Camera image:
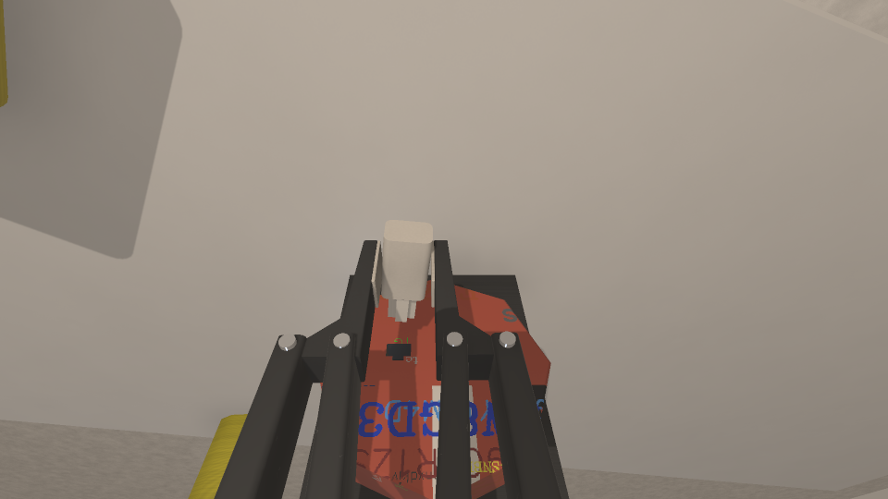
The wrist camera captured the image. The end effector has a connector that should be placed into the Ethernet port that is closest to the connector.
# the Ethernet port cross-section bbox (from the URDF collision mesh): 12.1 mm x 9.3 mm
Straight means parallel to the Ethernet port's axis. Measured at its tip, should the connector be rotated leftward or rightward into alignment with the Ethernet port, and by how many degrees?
Rightward, 6°
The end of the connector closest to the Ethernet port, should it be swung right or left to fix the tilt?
It should be swung right.
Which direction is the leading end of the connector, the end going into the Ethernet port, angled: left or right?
left
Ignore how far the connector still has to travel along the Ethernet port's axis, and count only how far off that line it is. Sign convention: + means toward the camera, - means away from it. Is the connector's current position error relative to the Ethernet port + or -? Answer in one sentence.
The error is -.
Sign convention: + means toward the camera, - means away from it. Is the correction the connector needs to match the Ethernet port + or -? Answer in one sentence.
The correction is +.
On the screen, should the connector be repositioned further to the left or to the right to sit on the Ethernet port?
It should be repositioned further to the left.
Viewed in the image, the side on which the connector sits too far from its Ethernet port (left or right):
Right
